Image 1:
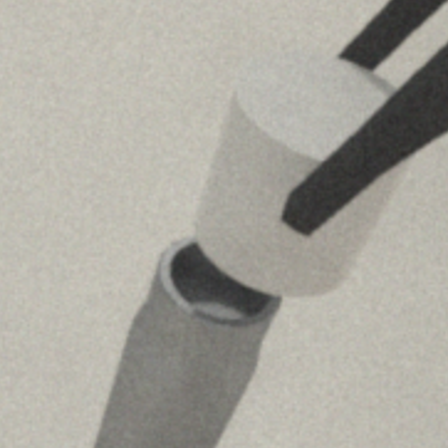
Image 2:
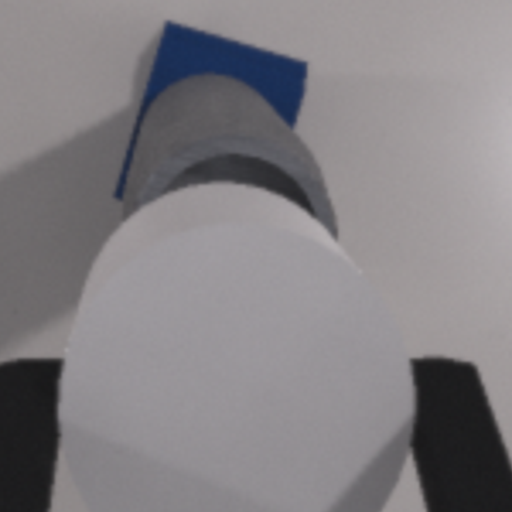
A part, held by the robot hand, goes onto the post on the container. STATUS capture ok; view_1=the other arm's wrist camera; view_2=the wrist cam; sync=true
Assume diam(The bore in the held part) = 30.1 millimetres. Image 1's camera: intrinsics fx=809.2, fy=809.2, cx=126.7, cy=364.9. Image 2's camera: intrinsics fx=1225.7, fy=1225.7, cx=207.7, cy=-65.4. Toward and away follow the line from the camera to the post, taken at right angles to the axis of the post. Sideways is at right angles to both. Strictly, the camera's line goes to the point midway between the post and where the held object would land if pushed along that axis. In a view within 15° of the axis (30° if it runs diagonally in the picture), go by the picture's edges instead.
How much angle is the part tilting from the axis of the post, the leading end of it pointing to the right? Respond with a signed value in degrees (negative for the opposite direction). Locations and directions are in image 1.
1
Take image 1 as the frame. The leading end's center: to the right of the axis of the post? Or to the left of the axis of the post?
right
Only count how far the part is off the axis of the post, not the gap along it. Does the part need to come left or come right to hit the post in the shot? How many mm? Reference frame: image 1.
Left, 6.7 mm
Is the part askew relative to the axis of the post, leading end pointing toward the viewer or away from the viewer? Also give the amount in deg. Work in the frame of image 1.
toward, 1°
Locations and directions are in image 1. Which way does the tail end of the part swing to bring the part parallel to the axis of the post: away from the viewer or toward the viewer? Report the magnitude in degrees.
toward, 1°
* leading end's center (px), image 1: (274, 236)
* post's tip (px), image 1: (220, 278)
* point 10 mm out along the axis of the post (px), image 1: (234, 245)
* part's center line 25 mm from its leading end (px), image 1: (319, 129)
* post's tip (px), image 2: (233, 241)
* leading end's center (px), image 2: (221, 326)
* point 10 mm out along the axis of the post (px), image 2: (237, 257)
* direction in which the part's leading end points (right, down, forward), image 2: [-0.04, 0.07, 1.00]
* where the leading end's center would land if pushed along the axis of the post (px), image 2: (215, 291)
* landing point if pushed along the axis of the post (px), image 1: (247, 295)
